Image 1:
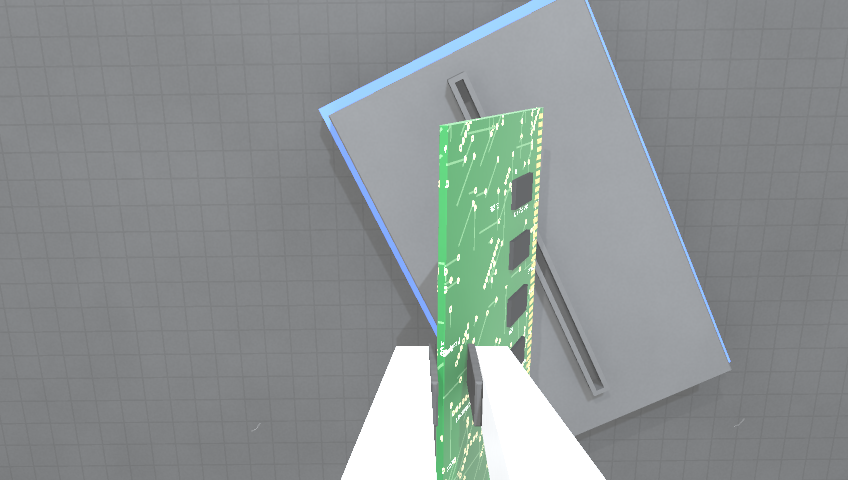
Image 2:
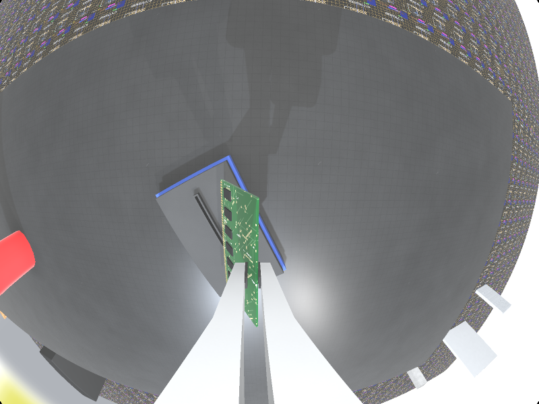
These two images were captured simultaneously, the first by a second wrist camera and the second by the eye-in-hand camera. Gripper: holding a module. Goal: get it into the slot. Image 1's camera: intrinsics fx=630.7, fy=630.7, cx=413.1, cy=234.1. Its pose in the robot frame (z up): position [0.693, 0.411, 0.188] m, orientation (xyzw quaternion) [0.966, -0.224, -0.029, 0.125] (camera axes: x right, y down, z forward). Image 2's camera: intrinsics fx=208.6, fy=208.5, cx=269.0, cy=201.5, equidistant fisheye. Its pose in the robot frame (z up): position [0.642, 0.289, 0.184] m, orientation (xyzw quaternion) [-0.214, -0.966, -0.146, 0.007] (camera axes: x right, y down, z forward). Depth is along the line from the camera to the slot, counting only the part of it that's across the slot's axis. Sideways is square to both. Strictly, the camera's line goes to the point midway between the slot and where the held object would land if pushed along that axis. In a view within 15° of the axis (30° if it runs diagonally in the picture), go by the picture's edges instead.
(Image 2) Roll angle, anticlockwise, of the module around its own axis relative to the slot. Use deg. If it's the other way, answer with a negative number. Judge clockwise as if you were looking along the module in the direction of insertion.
-26

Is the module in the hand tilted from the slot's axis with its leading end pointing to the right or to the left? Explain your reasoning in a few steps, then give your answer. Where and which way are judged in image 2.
Leading end at (223, 237)
50 mm back along its center line: (250, 268)
If it were straight, that would be at (213, 272)
The difference has a component of 34.9 px to the right
At about 1.63 px/mm, that's 34.9 / 1.63 = 21.4 mm
Its rear end leans asin(21.4 / 50) = 25° that way, so its leading end points to the left
Answer: left

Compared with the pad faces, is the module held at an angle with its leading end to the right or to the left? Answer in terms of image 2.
left

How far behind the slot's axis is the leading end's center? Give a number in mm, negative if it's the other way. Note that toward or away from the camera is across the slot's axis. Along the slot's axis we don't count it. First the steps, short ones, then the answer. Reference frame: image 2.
Image 2: leading end at (223, 237), slot at (223, 244)
Image 1: leading end at (531, 291), slot at (534, 244)
Let g be the gap along the axis, d the offset away from image 2's camera, and s the offset to the right in image 2
s ≈ -1.7 mm
In image 2 it looks -6.1 mm out along the axis: 0.49 g + 0.87 d + 0.01 s = -6.1
In image 1 it looks 9.8 mm out along the axis: 0.33 g - 0.58 d - 0.75 s = 9.8
Solving: g = 6.8 mm, d = -10.8 mm
Answer: -10.8

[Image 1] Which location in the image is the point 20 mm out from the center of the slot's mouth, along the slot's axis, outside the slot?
(549, 267)

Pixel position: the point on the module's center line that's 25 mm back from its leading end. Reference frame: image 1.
(500, 324)

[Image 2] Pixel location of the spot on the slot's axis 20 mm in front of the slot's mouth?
(220, 256)

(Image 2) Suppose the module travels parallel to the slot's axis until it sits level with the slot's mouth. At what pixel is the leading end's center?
(224, 233)

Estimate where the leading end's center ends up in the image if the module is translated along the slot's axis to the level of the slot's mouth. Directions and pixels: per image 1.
(526, 282)
